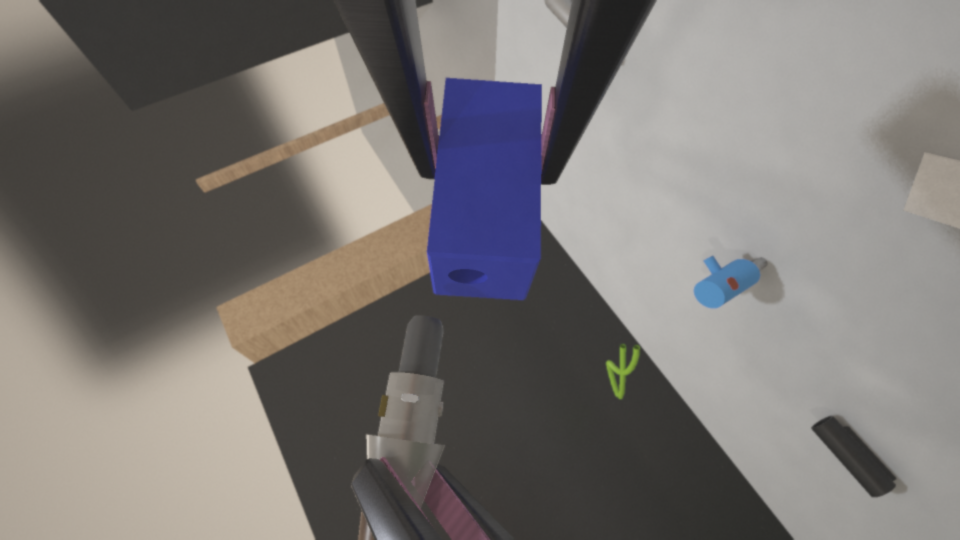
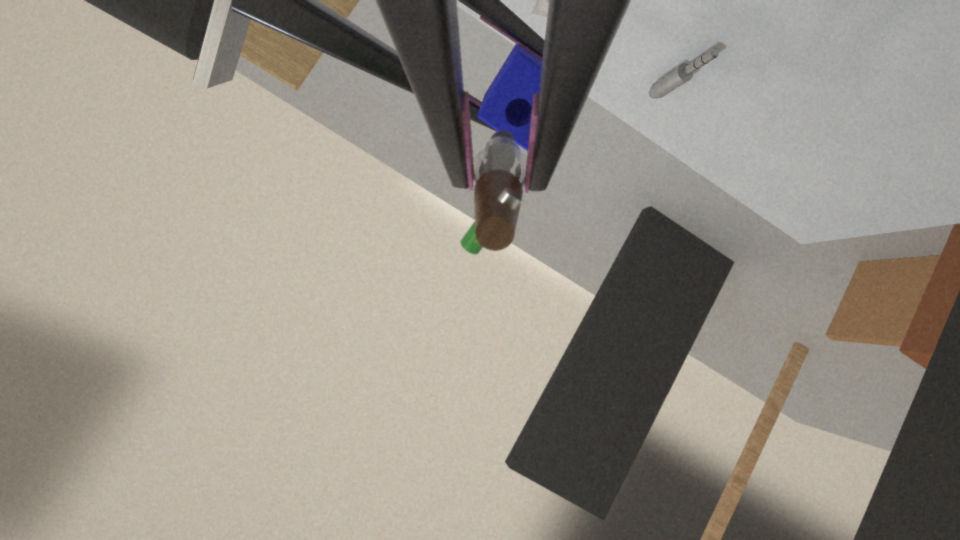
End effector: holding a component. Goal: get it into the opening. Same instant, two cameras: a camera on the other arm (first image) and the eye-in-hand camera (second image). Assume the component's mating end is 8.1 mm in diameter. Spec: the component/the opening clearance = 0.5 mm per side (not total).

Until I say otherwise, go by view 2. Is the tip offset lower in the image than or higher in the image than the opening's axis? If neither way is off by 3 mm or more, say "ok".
lower

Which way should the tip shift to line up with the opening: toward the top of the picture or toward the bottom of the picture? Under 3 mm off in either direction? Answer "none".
up

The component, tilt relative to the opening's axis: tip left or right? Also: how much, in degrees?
0°

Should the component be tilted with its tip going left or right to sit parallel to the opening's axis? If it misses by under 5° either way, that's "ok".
ok

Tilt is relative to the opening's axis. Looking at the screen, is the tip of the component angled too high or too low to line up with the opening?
Too high

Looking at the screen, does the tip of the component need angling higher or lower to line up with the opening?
Lower

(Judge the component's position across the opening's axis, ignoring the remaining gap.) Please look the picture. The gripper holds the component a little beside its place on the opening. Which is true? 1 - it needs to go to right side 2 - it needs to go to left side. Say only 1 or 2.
1
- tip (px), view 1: (427, 319)
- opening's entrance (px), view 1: (467, 276)
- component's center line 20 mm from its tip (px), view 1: (411, 412)
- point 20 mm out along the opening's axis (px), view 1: (461, 362)
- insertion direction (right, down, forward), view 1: [0.05, -0.93, 0.38]
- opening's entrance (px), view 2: (518, 112)
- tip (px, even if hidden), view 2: (502, 141)
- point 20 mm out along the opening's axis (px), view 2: (519, 125)
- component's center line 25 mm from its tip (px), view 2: (500, 171)
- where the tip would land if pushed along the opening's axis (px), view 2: (503, 133)
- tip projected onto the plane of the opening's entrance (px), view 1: (431, 273)
